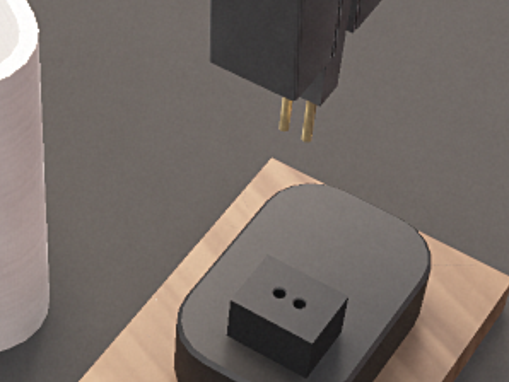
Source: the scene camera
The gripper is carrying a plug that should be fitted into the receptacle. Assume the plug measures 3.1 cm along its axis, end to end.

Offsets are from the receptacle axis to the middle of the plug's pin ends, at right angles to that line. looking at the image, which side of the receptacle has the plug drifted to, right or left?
left
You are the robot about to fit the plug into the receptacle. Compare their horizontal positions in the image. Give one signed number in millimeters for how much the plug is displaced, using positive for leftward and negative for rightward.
+2.5 mm
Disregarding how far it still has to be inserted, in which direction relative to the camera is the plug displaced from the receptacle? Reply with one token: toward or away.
away
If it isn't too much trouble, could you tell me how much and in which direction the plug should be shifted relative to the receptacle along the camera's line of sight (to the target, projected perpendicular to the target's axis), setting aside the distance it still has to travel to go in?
1.3 mm toward the camera
